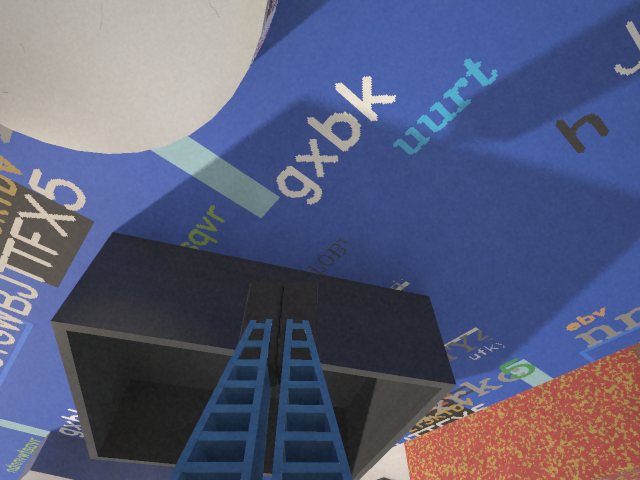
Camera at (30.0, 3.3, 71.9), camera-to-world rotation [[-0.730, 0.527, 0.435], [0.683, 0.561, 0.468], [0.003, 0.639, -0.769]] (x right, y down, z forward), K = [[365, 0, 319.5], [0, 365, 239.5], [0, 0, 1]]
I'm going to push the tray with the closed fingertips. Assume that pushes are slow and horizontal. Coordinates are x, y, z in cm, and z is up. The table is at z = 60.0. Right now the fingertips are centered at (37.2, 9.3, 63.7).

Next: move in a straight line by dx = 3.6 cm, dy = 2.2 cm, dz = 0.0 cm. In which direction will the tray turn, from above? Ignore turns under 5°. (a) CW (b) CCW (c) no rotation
c
